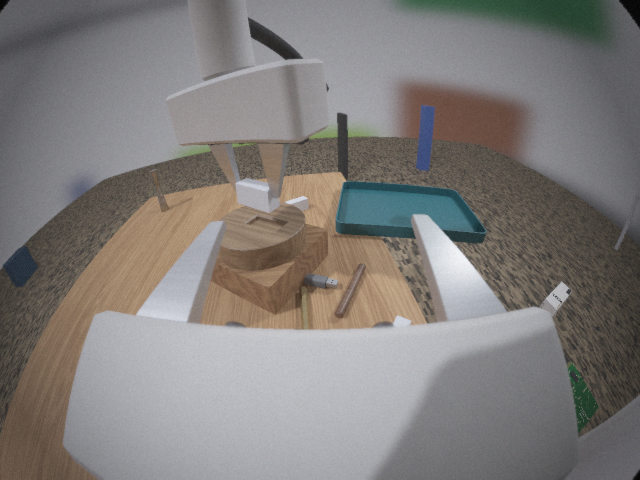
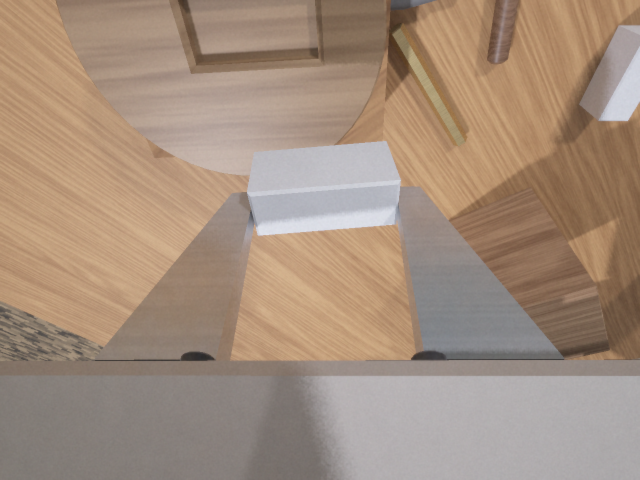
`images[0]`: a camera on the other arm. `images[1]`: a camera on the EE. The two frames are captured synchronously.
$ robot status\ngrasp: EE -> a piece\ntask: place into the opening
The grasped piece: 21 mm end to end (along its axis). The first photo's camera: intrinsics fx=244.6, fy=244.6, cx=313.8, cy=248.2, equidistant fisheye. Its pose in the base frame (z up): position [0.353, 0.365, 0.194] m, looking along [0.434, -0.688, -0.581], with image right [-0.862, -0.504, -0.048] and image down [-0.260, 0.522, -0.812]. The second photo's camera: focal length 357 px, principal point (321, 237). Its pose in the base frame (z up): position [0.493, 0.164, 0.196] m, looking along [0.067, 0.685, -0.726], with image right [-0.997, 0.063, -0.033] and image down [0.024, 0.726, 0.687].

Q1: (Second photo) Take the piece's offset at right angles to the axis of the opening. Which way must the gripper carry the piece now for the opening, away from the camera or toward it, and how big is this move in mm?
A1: Toward the camera, 17.6 mm.
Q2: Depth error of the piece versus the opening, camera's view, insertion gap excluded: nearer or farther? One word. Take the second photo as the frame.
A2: farther
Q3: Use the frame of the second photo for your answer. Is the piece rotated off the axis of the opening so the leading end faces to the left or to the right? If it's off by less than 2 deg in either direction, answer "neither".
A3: left
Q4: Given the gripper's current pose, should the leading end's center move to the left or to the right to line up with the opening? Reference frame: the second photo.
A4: left
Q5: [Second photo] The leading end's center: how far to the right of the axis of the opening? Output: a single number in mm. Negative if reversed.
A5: 32.0
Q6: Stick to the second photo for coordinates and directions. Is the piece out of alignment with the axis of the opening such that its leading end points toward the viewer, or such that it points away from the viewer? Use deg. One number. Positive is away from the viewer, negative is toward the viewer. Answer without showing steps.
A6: 2
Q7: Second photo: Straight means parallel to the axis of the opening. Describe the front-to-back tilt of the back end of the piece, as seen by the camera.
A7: Leaning toward the camera
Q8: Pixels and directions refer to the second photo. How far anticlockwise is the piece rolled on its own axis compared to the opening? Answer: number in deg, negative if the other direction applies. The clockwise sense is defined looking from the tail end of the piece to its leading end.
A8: 0
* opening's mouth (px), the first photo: (265, 222)
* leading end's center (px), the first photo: (258, 205)
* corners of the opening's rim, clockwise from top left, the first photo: (245, 222), (257, 214), (286, 222), (275, 230)
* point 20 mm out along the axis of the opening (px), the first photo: (262, 206)
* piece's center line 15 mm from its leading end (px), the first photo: (256, 190)
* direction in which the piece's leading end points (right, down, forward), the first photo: [-0.02, 0.79, 0.61]
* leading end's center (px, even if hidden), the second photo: (321, 166)
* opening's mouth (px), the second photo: (250, 31)
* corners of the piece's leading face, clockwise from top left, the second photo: (257, 152), (383, 142), (380, 179), (265, 189)
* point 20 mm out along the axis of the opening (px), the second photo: (237, 50)
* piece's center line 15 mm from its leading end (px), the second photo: (324, 196)
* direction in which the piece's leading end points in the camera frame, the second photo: [-0.05, -0.68, 0.73]
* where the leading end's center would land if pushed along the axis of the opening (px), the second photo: (324, 112)
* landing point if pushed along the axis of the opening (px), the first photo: (264, 240)
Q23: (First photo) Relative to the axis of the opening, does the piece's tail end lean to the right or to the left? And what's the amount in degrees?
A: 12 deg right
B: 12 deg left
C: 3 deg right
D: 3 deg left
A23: C
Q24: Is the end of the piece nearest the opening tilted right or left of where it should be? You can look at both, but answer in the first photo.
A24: left
